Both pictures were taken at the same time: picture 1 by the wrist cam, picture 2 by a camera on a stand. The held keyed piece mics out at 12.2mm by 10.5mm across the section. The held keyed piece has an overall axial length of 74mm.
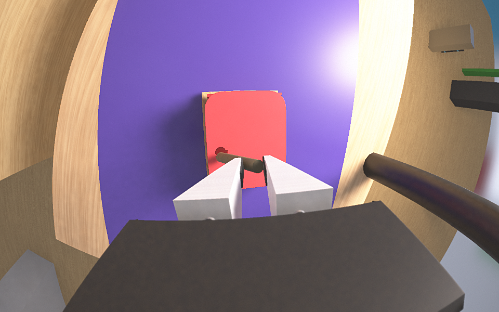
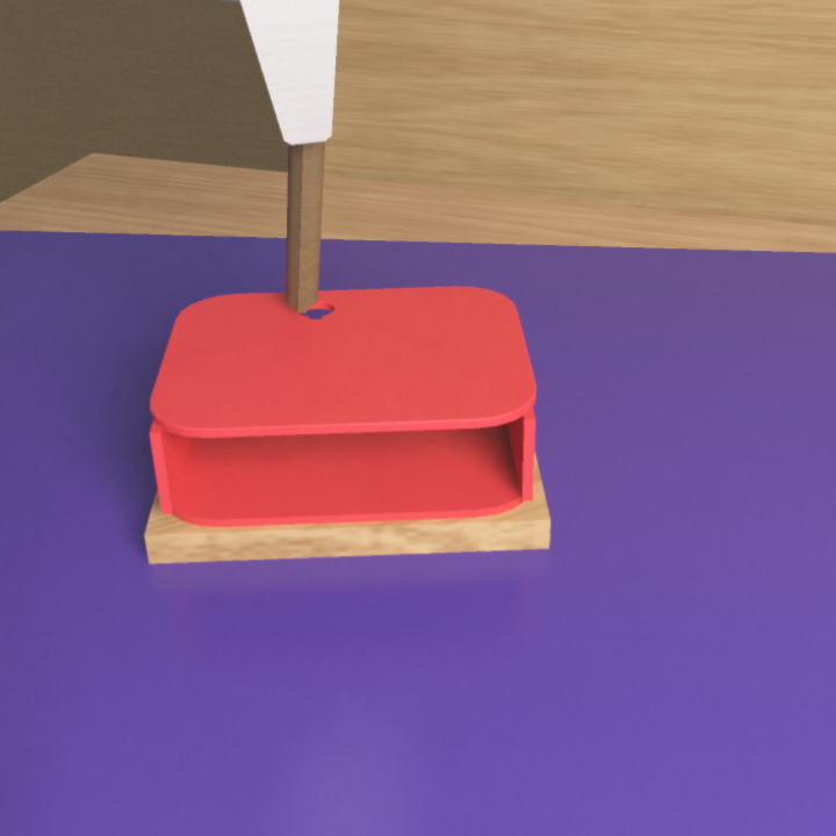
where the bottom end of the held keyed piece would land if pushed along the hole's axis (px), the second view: (302, 308)
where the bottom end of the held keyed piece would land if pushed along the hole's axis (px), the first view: (220, 156)
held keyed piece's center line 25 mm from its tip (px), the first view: (230, 159)
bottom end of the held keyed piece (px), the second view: (301, 297)

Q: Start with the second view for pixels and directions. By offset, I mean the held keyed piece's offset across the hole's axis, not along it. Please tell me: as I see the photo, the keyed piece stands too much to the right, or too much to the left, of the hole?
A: Too much to the left

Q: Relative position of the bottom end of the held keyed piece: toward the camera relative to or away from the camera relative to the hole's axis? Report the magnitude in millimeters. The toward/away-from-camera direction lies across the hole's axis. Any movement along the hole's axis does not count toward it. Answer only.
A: 0.7 mm away

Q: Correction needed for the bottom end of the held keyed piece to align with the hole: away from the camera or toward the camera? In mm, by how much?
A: 0.7 mm toward

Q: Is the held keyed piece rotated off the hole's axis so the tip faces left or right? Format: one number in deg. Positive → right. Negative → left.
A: -5

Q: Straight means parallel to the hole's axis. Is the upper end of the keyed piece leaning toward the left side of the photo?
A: No
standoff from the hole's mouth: 3.8 mm
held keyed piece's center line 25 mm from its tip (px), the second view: (303, 238)
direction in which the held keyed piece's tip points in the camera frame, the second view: [-0.09, 0.66, 0.74]
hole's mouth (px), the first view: (220, 152)

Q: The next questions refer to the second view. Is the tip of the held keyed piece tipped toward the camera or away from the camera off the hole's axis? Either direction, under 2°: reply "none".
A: away

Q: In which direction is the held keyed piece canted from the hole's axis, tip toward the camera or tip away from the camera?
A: away
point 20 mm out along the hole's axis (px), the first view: (222, 156)
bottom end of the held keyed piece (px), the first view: (220, 157)
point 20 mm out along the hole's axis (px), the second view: (311, 251)
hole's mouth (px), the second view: (315, 308)
